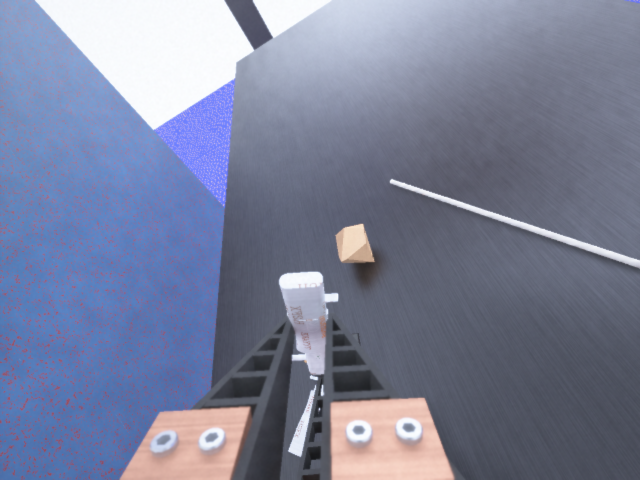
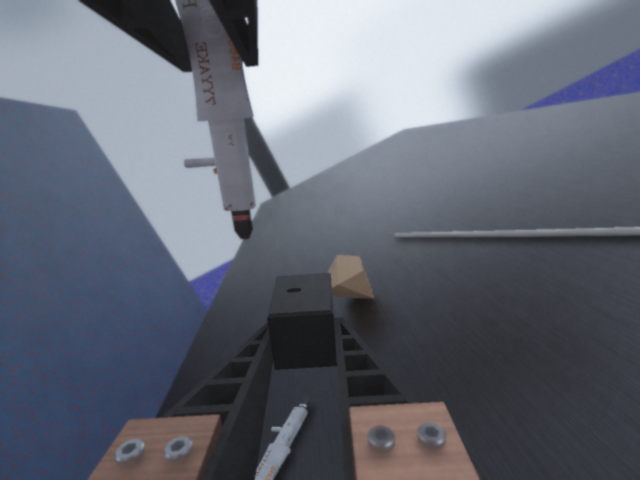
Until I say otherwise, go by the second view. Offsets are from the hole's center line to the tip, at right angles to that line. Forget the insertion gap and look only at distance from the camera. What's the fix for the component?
Move it away from the camera.

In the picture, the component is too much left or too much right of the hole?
Too much left

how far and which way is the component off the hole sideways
12 mm left

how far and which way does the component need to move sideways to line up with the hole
12 mm right
